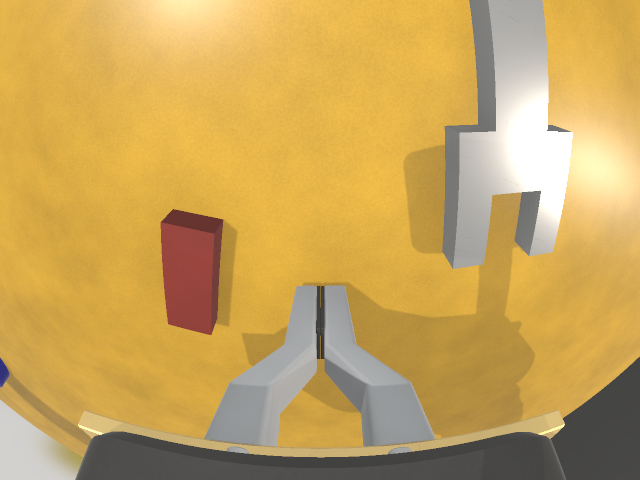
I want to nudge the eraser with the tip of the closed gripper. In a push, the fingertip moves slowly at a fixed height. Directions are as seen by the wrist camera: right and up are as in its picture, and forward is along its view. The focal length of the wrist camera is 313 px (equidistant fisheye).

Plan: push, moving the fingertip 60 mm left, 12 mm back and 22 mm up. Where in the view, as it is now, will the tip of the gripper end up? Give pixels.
(164, 246)

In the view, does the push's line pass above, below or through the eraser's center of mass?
Above it

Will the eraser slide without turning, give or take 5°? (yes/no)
no

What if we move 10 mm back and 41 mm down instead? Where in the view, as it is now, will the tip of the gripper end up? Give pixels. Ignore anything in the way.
(320, 404)

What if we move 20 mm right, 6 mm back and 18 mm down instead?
(372, 349)
